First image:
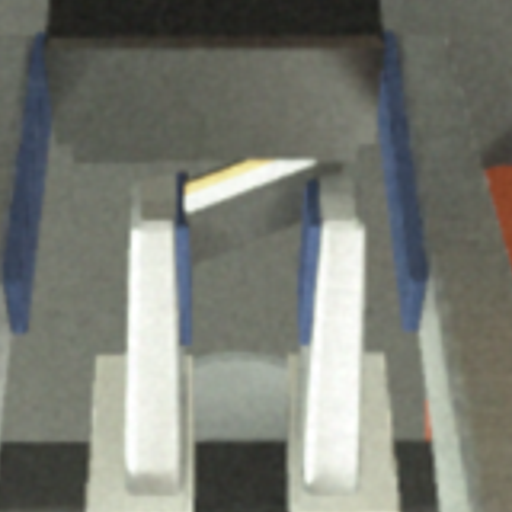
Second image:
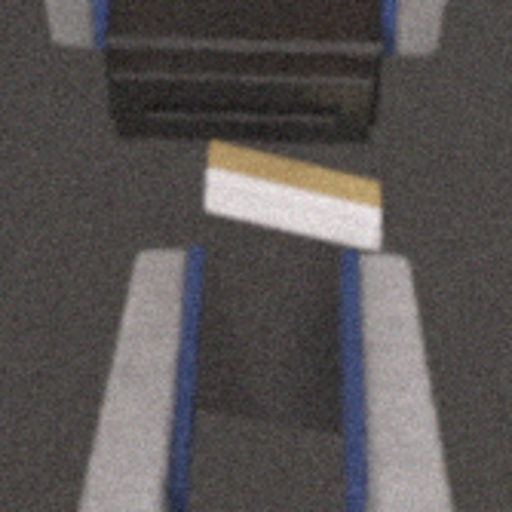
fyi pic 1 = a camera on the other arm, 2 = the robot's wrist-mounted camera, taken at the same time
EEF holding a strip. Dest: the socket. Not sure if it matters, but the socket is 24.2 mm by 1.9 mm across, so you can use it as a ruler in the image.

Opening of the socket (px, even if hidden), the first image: (214, 125)
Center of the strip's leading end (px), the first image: (270, 150)
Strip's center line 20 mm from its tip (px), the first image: (264, 203)
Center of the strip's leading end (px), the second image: (296, 163)
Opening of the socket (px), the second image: (242, 111)
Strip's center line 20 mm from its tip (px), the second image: (292, 306)
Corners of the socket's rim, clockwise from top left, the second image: (148, 103), (336, 108), (335, 119), (149, 114)
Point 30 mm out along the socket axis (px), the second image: (232, 284)
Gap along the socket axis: 7.7 mm
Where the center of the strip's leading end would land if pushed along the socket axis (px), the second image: (296, 123)
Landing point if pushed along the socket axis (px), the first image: (272, 113)

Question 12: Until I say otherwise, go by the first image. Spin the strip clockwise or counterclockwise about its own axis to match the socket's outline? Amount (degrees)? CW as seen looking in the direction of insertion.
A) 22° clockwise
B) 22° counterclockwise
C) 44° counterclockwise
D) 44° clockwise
B

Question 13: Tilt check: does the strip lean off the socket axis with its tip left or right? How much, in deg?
1° right

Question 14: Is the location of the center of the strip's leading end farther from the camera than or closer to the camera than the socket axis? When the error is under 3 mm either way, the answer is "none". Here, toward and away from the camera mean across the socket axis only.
none

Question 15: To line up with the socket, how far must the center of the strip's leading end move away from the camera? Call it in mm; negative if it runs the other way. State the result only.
-2.0

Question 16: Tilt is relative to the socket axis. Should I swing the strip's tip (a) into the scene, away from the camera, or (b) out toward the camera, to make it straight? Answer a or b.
a

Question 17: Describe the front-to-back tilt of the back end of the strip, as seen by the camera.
Leaning away from the camera

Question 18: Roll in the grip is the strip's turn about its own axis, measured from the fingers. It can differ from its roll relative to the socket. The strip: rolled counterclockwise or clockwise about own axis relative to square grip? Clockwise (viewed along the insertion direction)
Clockwise
